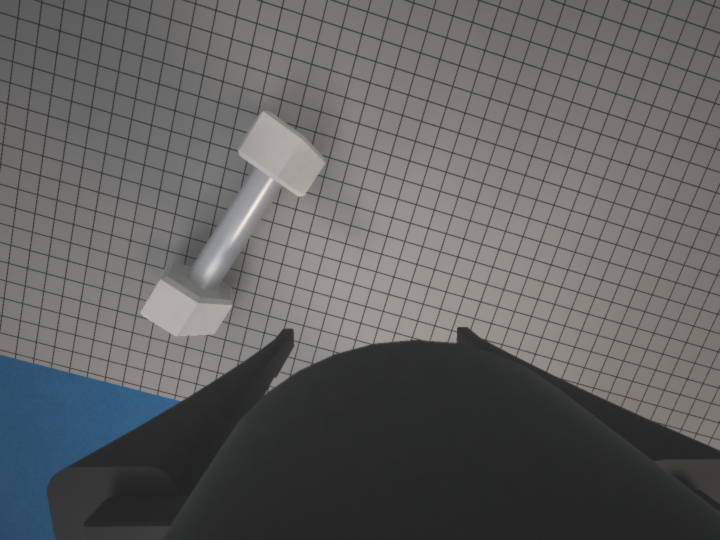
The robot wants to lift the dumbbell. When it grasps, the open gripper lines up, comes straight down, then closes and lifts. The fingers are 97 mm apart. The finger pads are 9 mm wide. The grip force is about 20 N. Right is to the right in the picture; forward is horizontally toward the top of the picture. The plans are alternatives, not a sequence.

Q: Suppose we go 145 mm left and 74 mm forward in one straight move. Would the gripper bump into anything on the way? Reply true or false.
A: false

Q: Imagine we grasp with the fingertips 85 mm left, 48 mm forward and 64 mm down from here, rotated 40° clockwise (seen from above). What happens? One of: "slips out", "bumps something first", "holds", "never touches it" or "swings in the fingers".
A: holds

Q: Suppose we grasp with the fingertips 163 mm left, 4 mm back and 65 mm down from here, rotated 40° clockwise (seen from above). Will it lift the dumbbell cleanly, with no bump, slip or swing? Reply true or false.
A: false

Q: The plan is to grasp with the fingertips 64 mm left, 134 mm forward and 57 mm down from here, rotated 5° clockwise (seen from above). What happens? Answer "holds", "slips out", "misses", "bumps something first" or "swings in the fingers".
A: slips out

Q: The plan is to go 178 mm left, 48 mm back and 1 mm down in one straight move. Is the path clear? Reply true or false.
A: true

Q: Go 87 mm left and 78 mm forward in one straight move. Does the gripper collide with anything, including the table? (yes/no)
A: no
